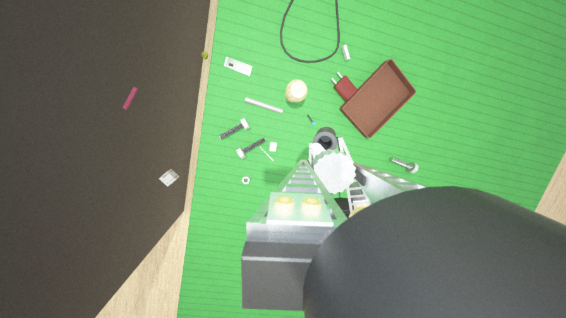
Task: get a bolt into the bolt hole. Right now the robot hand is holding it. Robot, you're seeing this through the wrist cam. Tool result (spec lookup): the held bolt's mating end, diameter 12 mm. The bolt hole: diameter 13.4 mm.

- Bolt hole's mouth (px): x=324, y=143
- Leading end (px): x=315, y=148
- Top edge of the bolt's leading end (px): x=316, y=142
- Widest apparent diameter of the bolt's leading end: 11 px
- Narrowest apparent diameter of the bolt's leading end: 11 px
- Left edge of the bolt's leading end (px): x=310, y=148
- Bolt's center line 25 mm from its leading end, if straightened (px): x=313, y=154
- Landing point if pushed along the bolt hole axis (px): x=316, y=147
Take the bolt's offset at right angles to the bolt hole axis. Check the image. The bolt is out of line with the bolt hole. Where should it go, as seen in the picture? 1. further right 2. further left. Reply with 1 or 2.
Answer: 1
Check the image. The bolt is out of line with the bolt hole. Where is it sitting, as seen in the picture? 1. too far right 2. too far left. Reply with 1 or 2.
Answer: 2
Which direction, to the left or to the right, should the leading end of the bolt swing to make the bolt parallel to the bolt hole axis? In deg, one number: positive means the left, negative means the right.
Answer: -14
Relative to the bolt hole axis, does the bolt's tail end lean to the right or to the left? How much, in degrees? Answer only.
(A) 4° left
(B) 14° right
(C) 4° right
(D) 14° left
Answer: B
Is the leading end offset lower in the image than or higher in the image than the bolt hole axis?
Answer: Lower
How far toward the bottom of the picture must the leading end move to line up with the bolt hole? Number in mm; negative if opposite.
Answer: -4.7
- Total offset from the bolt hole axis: 9.8 mm
